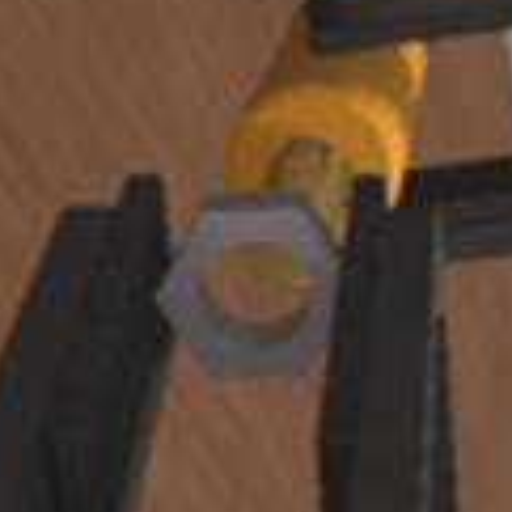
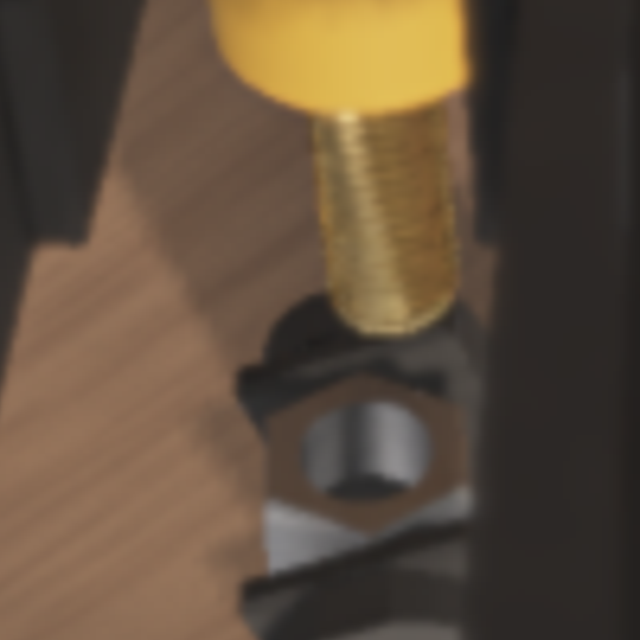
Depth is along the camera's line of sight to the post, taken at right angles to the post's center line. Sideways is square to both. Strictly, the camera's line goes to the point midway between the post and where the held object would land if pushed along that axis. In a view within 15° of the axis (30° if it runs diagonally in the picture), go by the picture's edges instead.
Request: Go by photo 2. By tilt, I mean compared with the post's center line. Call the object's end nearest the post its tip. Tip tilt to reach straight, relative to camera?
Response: 4° toward the camera.

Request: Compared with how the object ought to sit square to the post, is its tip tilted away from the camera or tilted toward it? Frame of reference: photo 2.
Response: Away from the camera

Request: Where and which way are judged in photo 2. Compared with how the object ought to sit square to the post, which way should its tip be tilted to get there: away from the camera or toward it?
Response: Toward it

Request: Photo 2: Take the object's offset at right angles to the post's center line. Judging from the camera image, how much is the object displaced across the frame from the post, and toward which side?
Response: 2 mm toward the left

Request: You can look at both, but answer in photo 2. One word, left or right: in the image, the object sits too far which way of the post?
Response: left
